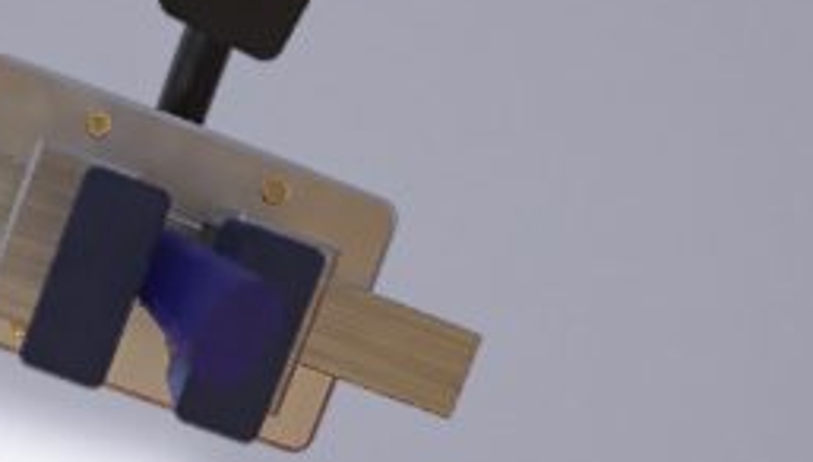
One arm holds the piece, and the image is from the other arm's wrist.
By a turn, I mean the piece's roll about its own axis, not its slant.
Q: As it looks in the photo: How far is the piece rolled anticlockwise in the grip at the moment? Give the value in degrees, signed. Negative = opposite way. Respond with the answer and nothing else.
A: -15
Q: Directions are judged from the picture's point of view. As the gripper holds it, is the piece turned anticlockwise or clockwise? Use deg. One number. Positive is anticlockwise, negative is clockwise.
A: -15
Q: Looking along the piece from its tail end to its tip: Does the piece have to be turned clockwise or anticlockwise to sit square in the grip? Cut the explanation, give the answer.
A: clockwise
